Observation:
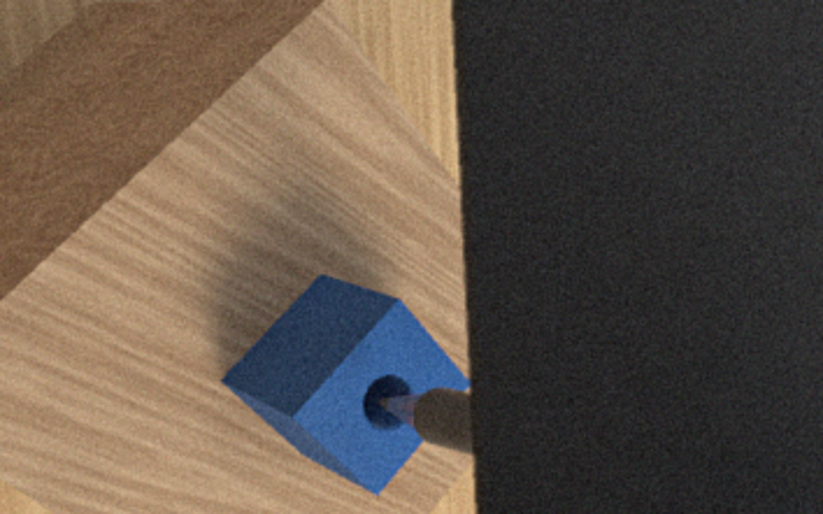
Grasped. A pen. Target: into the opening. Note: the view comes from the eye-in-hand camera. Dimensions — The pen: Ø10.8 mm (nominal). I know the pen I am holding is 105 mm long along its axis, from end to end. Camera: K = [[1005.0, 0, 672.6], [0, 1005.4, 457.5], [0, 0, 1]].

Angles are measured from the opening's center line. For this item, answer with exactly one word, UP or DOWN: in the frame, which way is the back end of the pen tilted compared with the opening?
UP

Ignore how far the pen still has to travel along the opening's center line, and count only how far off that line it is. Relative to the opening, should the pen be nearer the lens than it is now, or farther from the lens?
Farther

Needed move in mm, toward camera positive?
-7.1 mm

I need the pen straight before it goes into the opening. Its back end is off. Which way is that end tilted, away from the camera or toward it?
Toward the camera.
